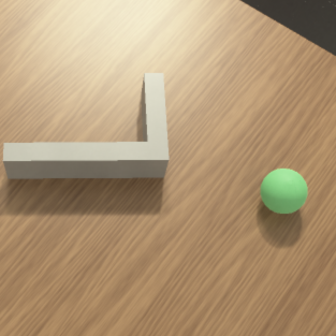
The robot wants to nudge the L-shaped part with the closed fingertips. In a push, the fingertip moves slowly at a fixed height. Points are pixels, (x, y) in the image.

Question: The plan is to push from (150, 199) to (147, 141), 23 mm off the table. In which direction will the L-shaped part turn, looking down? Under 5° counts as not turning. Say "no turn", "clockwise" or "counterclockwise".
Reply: counterclockwise

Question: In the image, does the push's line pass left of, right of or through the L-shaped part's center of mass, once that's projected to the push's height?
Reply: Right of it
